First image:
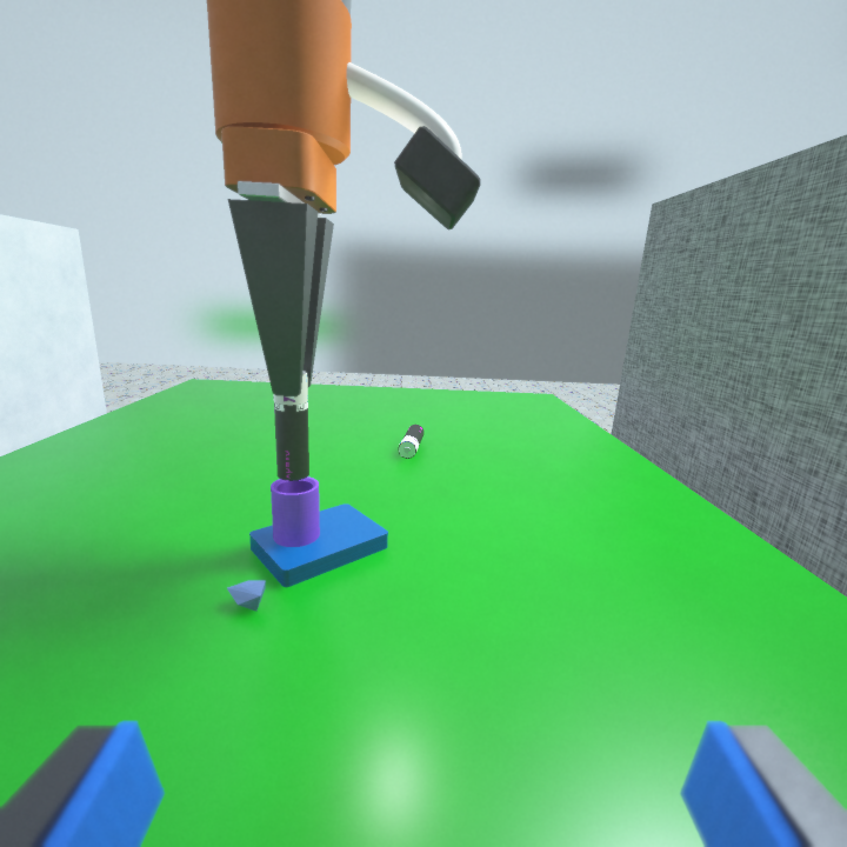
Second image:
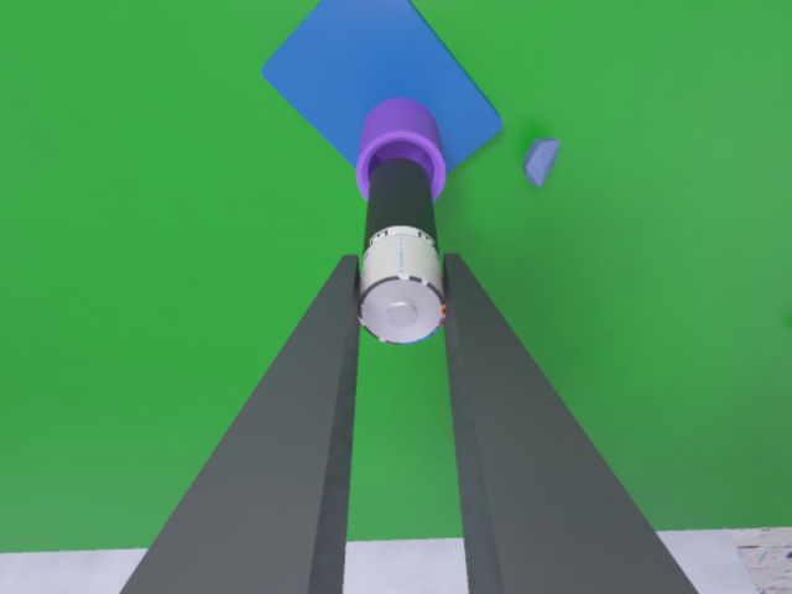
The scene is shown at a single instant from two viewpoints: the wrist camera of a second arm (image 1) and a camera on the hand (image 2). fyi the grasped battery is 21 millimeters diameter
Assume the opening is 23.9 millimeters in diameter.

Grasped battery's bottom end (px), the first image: (293, 475)
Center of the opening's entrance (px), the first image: (295, 484)
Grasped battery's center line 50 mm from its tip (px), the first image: (291, 402)
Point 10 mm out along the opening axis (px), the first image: (294, 471)
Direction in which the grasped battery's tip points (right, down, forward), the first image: [-0.05, 0.96, 0.29]
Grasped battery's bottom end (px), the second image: (399, 186)
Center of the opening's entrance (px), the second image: (400, 175)
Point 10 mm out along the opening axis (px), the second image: (401, 187)
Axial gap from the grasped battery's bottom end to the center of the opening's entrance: 0.0069 m
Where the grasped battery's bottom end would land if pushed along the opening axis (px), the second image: (399, 177)
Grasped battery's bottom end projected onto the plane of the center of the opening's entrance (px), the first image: (293, 484)
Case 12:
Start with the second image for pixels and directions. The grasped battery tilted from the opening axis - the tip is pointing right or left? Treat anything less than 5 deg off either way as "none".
none
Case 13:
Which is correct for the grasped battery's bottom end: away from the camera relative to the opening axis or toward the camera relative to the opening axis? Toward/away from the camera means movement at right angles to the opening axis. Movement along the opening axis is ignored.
Away
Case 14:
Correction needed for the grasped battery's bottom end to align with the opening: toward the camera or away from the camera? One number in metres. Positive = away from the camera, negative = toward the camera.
-0.0009
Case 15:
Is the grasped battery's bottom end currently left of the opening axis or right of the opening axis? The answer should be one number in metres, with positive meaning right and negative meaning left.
-0.0004
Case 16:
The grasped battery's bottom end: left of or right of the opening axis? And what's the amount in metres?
Left, 0.0004 m
